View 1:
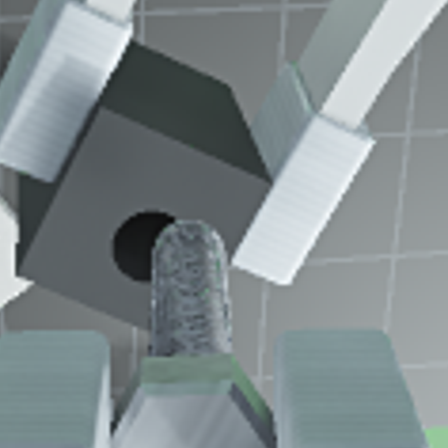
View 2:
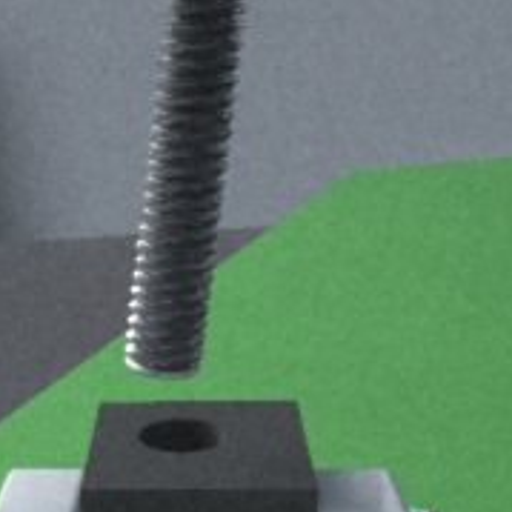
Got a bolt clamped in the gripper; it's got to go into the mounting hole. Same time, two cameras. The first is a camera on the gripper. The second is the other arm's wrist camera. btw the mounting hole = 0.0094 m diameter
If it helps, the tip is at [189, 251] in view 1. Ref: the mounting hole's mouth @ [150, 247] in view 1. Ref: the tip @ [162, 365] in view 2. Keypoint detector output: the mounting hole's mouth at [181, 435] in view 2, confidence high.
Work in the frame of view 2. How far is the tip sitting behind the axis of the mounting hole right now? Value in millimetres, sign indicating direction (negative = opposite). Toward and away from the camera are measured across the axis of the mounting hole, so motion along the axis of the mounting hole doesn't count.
-4.6

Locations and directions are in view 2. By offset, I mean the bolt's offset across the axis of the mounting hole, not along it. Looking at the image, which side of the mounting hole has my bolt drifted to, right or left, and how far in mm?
Left, 1.8 mm

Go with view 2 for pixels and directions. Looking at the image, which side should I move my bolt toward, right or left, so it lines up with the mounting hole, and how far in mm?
Right, 1.8 mm

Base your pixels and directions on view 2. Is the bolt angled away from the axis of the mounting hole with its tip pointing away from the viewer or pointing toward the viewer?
away

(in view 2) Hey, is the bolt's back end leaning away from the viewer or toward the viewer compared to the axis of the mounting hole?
toward

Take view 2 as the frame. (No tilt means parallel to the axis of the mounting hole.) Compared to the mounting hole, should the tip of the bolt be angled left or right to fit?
Right.

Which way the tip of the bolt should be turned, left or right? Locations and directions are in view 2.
It should be turned to the right.
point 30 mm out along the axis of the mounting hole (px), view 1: [174, 363]
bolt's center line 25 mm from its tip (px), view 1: [190, 332]
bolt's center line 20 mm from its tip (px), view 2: [186, 165]
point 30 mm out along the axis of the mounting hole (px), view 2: [178, 150]
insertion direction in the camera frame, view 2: [0.03, 0.93, 0.36]
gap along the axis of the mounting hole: 9.5 mm
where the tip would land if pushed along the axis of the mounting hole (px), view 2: [164, 452]
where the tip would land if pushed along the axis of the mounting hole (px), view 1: [181, 220]
